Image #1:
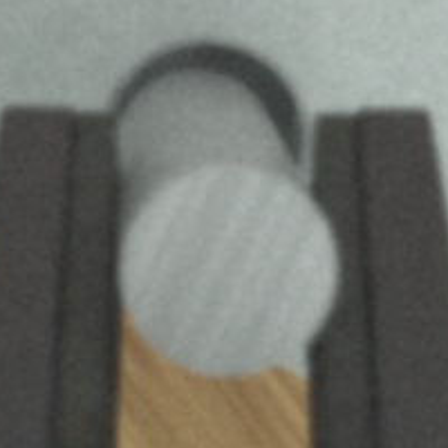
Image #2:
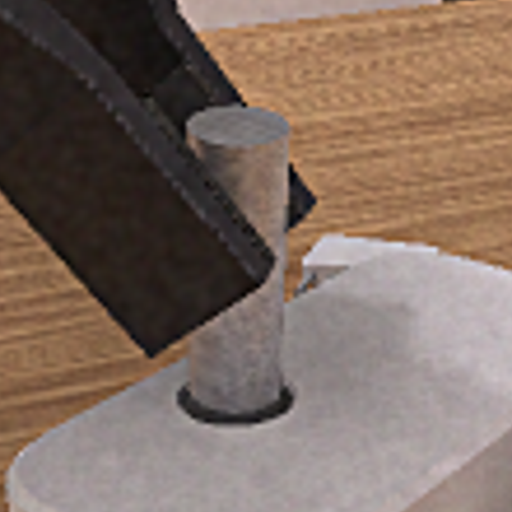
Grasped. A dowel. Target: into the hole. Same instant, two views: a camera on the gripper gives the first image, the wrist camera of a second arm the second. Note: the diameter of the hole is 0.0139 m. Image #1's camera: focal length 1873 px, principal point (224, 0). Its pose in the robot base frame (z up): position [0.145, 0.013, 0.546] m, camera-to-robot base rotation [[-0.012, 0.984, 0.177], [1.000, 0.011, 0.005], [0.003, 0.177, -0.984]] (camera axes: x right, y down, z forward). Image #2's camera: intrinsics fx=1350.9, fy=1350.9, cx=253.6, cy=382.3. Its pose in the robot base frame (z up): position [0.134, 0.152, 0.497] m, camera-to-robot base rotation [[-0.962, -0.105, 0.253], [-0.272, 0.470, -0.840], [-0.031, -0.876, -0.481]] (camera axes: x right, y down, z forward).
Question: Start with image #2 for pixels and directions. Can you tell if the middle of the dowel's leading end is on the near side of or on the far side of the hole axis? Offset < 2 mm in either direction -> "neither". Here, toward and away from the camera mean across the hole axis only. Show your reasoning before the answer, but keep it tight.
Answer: Image #2: tip at (234, 387), hole at (237, 395)
Image #1: tip at (194, 149), hole at (206, 140)
Let g be the gap along the axis, d the offset away from image #2's camera, and s the offset to the right in image #2
s ≈ -0.2 mm
In image #2 it looks 1.1 mm out along the axis: 0.87 g + 0.49 d = 1.1
In image #1 it looks -0.8 mm across the axis (right is positive): -0.95 d - 0.32 s = -0.8
Solving: g = 0.8 mm, d = 0.9 mm
Final answer: neither
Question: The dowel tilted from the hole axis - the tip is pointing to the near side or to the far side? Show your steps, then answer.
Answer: If it were straight, the dowel would be seen about 61° from end-on
It's seen about 56° from end-on
Its tail end leans 61 - 56 = 5° to the near side, so its tip points to the far side
Final answer: Far side
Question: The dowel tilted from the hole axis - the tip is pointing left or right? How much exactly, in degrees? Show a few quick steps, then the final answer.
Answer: Tip at (234, 387)
30 mm back along its center line: (237, 165)
If it were straight, that would be at (224, 157)
The difference has a component of 12.5 px right
At about 8.8 px/mm, that's 12.5 / 8.8 = 1.4 mm
Its tail end leans asin(1.4 / 30) = 3° that way, so its tip points left
Final answer: Left, 3°
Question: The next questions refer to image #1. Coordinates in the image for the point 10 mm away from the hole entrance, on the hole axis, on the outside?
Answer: (205, 177)
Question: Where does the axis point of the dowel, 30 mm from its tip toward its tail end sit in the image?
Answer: (223, 250)
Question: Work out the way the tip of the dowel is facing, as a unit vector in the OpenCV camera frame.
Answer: [-0.07, -0.11, 0.99]
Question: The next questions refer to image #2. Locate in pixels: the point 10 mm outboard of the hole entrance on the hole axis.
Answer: (233, 323)
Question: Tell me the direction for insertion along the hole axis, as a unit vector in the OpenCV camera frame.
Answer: [0.03, 0.88, 0.48]
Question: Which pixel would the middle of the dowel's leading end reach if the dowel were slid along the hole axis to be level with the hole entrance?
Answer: (235, 391)
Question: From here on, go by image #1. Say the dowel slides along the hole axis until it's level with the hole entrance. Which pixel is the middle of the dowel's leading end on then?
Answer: (195, 146)
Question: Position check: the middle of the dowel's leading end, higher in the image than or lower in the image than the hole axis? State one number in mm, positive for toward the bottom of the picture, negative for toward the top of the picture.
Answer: 0.5
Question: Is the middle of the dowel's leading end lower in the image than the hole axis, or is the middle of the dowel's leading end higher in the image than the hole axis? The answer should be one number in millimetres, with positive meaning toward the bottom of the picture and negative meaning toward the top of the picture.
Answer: 0.5
